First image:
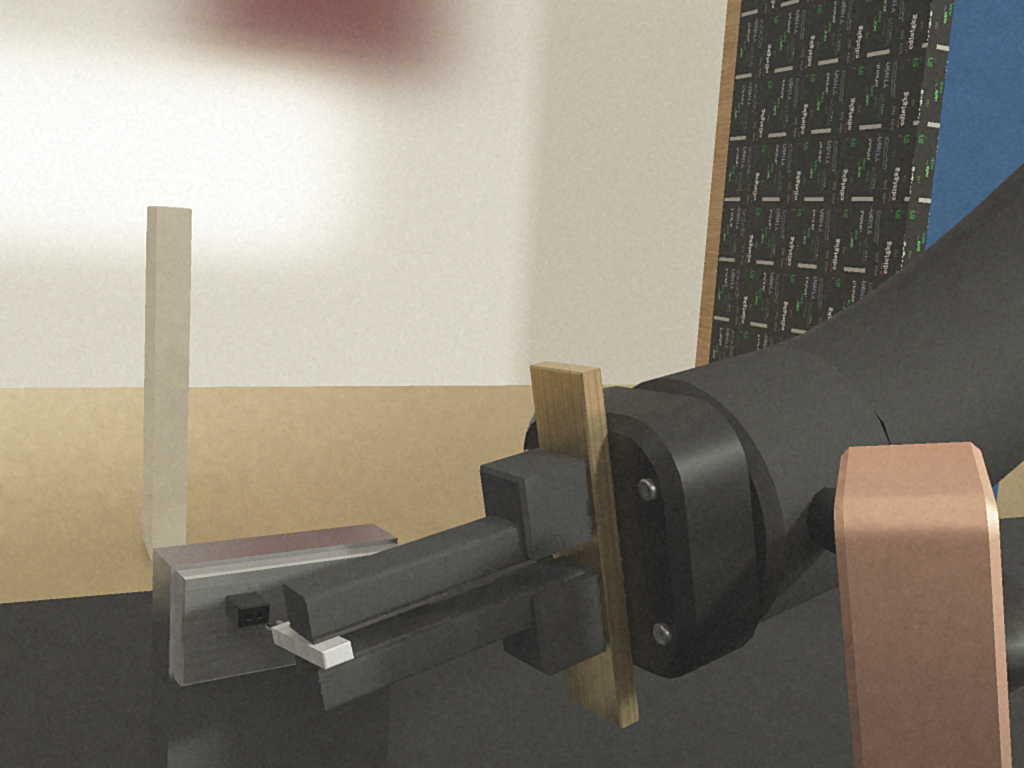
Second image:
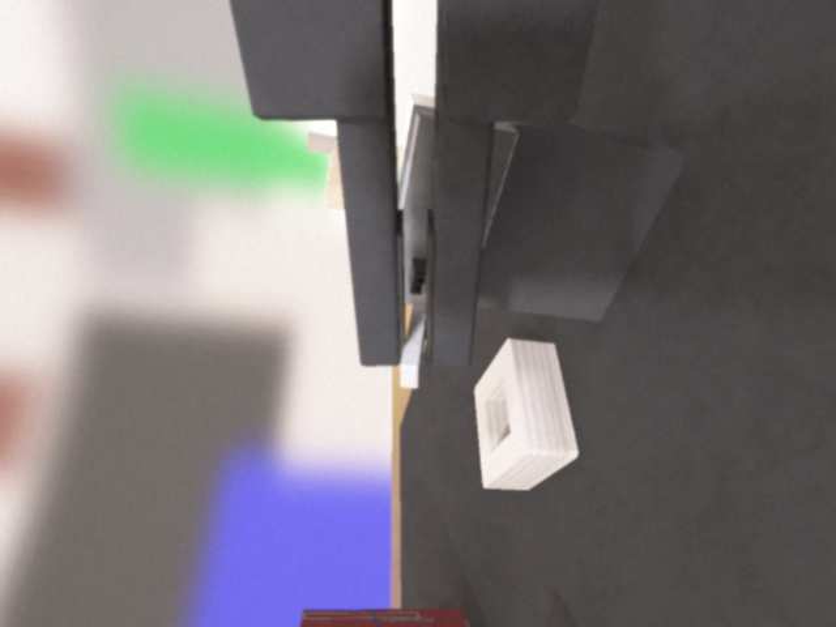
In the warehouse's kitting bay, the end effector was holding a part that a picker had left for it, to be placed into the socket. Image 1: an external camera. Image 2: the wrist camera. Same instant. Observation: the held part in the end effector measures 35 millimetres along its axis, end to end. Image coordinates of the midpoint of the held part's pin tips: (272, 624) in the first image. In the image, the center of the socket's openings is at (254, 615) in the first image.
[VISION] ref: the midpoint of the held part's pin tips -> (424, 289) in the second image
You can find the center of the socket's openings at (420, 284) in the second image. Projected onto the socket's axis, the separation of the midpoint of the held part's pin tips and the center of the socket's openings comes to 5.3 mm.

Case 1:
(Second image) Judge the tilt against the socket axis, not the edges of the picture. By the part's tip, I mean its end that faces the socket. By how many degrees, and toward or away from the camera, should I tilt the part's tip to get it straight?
3 degrees, toward the camera.
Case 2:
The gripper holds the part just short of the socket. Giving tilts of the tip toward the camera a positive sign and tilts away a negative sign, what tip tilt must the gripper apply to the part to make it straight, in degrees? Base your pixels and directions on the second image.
+3°
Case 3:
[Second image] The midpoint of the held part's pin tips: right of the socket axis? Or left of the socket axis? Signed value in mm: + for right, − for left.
1.1
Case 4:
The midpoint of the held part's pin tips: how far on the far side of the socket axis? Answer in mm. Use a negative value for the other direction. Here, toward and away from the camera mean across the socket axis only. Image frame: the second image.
-1.9
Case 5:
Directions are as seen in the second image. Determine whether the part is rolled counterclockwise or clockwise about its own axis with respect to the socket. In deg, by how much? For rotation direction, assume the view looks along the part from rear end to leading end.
Counterclockwise, 11°
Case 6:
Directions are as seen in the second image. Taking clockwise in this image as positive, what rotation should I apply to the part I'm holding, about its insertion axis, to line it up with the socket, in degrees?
+11°
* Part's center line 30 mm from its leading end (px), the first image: (328, 650)
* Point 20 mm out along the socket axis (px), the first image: (289, 647)
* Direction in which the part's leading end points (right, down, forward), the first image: [-0.56, 0.02, 0.83]
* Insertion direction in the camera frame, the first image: [-0.56, -0.15, 0.81]
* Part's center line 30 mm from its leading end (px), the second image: (411, 362)
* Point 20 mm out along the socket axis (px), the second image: (425, 328)
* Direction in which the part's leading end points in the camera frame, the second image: [0.09, -0.58, 0.81]
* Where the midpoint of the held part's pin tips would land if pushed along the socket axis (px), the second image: (422, 278)
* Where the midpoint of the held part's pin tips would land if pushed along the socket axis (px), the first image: (263, 616)
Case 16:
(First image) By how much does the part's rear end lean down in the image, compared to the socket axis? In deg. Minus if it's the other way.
-10
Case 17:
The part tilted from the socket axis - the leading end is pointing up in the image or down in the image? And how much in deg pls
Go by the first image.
Down, 10°
